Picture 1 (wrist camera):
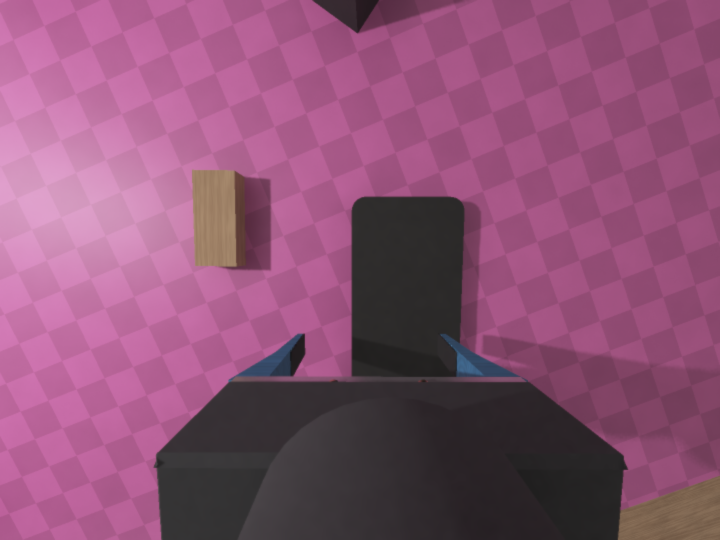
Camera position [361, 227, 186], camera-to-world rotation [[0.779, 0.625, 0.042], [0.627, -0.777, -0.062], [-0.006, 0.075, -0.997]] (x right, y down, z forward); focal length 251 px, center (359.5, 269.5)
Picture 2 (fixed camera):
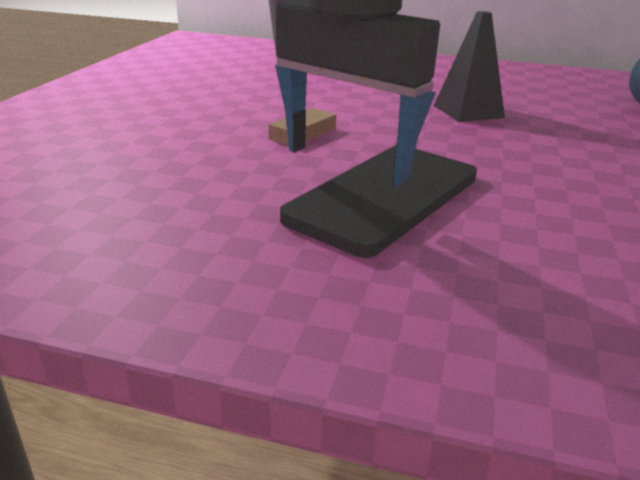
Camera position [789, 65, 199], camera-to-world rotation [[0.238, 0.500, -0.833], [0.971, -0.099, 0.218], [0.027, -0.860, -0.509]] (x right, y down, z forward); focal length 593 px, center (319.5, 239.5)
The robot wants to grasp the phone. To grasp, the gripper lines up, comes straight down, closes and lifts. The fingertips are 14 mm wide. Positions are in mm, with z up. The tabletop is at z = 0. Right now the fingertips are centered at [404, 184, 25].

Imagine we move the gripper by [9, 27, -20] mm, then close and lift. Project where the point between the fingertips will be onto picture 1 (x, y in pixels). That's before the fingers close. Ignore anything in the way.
[403, 313]

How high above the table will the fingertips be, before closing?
5 mm

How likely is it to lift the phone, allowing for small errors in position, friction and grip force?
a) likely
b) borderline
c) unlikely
a
